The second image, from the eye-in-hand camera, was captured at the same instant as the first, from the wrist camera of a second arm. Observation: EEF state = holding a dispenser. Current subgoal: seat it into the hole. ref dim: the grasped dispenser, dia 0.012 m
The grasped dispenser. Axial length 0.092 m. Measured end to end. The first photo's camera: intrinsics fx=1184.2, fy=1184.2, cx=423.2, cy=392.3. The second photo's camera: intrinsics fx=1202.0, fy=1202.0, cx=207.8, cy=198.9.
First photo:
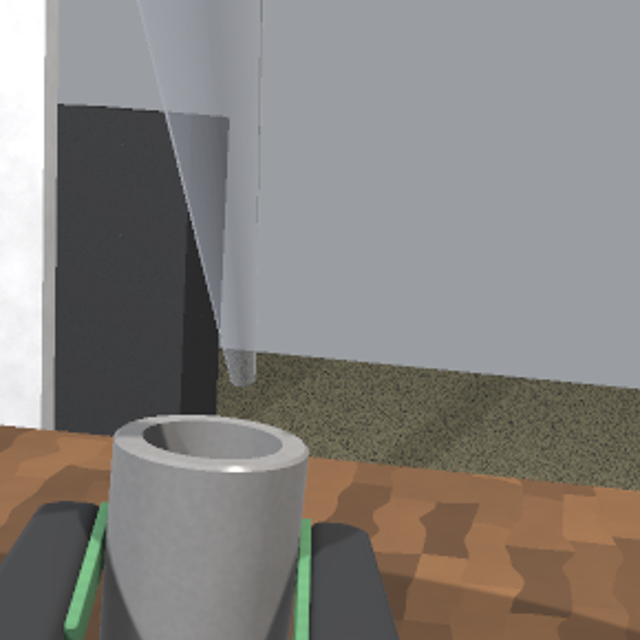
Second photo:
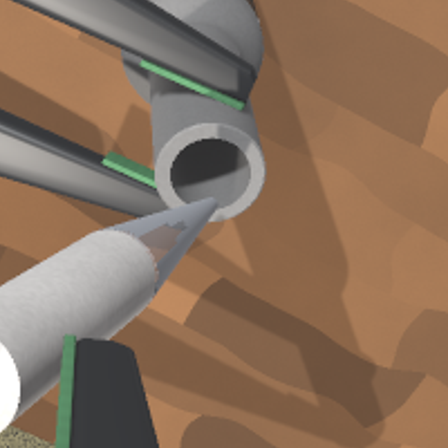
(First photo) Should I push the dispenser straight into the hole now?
No. Swing the dispenser's rear end 10° right and 24° to the far side, pivoting on its tip. Move the dispenser 2 mm left. Then push it straight in.
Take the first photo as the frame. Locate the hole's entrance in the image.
(213, 438)
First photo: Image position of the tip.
(243, 379)
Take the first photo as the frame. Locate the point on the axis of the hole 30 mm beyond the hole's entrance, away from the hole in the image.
(241, 130)
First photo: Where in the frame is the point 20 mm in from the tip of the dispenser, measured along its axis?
(223, 197)
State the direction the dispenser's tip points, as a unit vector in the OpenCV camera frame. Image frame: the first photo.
[0.00, 0.80, 0.60]
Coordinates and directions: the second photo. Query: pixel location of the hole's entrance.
(210, 174)
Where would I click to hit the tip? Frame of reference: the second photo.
(211, 204)
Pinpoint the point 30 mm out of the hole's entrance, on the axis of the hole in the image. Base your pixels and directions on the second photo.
(223, 267)
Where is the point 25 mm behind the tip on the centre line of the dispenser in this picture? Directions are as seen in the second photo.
(166, 236)
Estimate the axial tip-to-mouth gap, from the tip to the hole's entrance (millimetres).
6 mm
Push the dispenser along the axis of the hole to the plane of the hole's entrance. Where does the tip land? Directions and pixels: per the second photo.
(208, 187)
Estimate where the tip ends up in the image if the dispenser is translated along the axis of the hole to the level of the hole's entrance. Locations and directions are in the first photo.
(237, 439)
